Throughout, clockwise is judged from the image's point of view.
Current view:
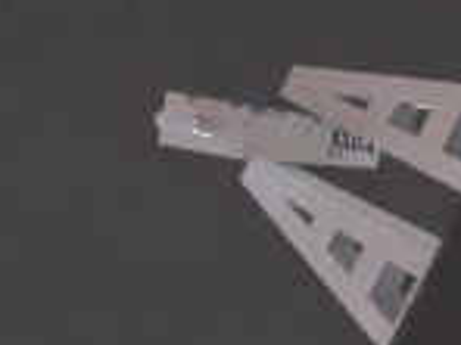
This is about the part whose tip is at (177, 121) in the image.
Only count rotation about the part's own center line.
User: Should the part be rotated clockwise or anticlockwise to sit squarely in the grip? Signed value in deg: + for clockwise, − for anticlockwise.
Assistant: 16
